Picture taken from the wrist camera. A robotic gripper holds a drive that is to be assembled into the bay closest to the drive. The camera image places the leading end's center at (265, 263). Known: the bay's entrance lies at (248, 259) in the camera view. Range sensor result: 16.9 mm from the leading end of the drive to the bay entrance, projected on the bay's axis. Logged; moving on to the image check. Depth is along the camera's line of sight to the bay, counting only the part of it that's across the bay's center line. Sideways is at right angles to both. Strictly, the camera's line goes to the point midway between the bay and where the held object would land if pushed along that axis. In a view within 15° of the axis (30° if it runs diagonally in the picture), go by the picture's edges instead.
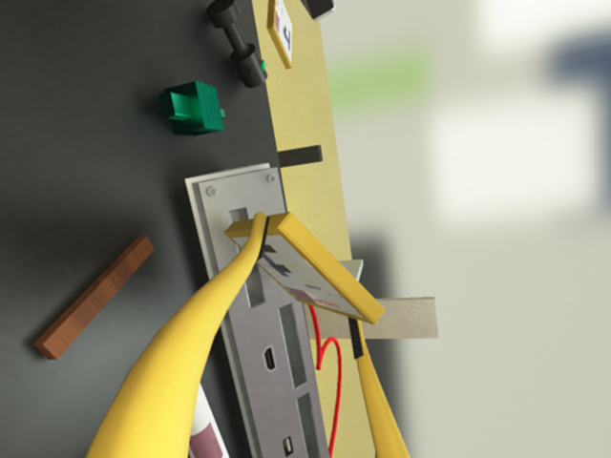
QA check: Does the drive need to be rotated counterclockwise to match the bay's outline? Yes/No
No
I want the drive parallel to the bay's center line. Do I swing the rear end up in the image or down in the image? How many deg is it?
Down, 7 degrees
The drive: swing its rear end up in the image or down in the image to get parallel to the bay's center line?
Down
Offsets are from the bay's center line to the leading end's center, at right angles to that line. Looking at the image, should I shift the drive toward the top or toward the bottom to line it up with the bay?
Shift it toward the bottom of the image.
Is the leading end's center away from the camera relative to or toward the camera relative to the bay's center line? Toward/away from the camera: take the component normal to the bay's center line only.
Away
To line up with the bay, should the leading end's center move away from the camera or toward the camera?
Toward
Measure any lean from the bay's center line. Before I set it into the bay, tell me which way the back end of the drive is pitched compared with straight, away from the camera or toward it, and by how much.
Toward the camera by 7°
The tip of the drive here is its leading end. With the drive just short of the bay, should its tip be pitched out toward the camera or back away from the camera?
Out toward the camera
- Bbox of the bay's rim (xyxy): [230, 208, 264, 307]
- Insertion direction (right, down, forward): [-0.52, -0.11, 0.85]
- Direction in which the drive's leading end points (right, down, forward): [-0.48, 0.05, 0.88]
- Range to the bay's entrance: 20.2 cm
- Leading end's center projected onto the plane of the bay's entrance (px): (253, 257)
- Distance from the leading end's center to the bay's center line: 3 mm
